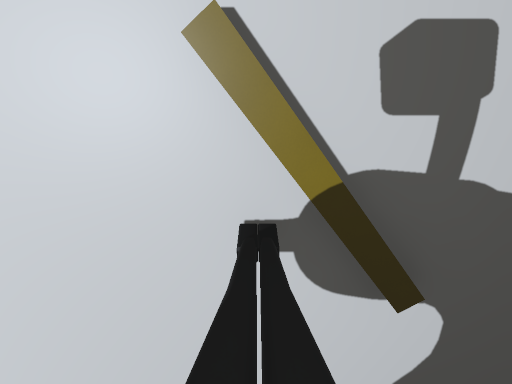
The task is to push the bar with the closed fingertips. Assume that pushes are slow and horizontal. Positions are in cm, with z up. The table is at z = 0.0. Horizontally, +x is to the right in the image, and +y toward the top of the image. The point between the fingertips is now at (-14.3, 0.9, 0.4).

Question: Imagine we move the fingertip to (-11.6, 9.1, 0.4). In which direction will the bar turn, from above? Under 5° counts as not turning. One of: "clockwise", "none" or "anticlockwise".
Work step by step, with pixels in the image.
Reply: The push goes from (257, 230) to (323, 54).
In the image, it goes mostly up.
The center of mass is at (324, 187).
The push's line passes left of the center of mass.
Pushing up, left of the center of mass, turns it clockwise.
Answer: clockwise

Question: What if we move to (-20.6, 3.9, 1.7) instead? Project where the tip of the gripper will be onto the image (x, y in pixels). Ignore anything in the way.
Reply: (114, 185)

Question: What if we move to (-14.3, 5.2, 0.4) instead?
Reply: (258, 150)

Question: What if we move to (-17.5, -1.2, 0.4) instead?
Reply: (199, 263)

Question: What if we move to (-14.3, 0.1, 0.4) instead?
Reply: (257, 241)
